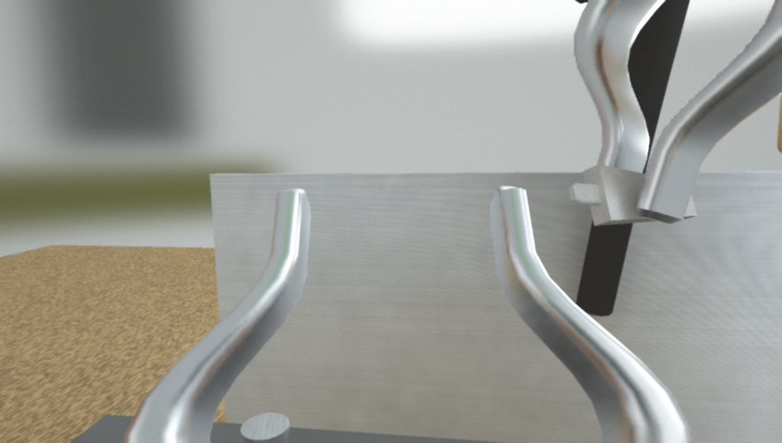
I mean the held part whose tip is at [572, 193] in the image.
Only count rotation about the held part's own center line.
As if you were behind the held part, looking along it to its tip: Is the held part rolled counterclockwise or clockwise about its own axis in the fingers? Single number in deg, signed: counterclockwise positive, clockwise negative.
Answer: -27
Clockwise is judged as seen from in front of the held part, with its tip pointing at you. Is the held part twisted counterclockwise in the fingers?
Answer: Yes
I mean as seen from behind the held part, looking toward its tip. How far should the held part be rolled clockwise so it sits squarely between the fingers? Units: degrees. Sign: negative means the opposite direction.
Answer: -27
